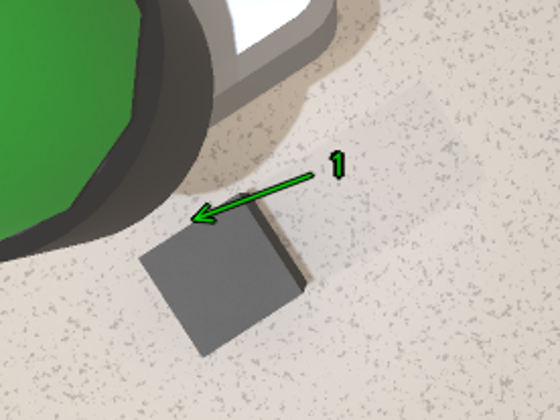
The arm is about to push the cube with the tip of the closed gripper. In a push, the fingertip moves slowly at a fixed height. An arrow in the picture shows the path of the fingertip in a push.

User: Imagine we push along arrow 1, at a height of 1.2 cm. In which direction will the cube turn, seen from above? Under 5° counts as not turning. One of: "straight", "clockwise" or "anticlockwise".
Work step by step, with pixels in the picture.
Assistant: The push goes from (311, 175) to (195, 218).
In the picture, it goes mostly left.
The center of mass is at (227, 270).
The push's line passes above the center of mass.
Pushing left, above the center of mass, turns it counterclockwise.
Answer: anticlockwise
